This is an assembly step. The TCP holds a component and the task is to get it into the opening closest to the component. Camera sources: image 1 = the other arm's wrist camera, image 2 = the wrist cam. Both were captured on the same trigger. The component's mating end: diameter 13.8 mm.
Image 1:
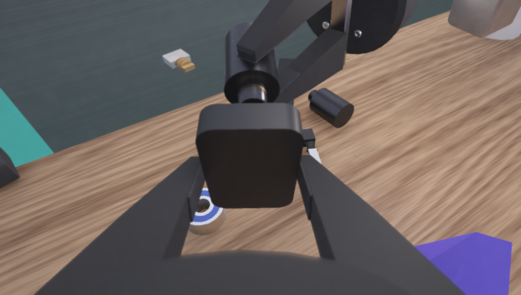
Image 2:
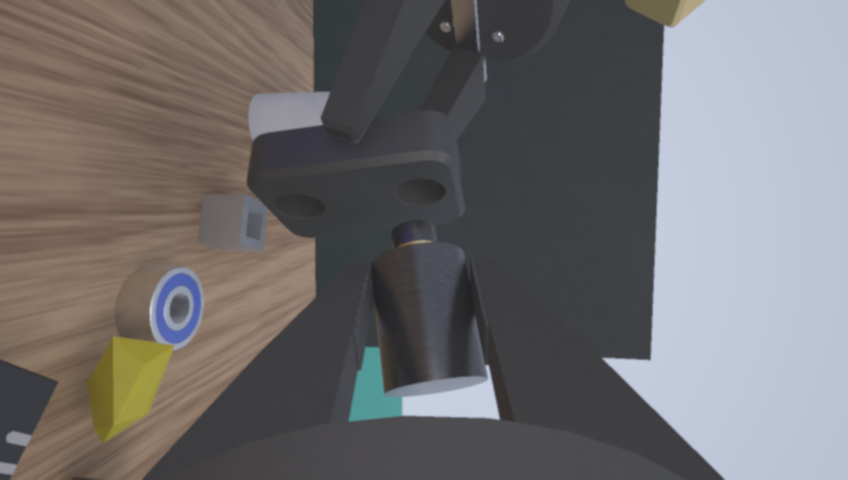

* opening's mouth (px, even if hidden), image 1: (256, 121)
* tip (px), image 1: (253, 107)
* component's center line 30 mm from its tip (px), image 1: (250, 64)
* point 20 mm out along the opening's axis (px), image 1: (256, 91)
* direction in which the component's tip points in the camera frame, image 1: [0.06, 0.84, -0.54]
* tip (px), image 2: (413, 230)
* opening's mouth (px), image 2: (420, 193)
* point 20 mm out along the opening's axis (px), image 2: (422, 251)
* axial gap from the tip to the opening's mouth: 1.2 cm
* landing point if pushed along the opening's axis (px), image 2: (412, 196)
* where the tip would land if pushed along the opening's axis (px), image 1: (253, 125)
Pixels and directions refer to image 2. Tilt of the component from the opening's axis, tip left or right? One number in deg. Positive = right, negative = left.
-6.2
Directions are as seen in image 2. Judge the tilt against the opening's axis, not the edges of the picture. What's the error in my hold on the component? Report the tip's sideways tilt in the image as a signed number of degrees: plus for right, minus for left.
-6.2°
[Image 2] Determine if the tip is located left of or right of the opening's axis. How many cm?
left, 0.3 cm
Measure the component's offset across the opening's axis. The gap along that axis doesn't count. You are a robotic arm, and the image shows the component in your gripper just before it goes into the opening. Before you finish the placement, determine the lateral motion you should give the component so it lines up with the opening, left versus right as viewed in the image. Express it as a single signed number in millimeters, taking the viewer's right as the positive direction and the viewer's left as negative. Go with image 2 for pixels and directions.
+3 mm
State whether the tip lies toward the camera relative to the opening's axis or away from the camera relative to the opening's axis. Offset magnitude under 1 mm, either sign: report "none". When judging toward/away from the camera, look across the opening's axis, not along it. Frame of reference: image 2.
away
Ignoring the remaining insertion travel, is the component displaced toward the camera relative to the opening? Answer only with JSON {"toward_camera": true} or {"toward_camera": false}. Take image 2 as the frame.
{"toward_camera": false}
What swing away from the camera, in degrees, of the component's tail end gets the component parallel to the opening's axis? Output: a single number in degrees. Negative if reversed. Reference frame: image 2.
-1.2
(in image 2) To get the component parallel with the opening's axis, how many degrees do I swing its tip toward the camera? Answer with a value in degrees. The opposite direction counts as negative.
-1.2
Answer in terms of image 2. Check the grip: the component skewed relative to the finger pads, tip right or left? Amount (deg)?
left, 6.2°
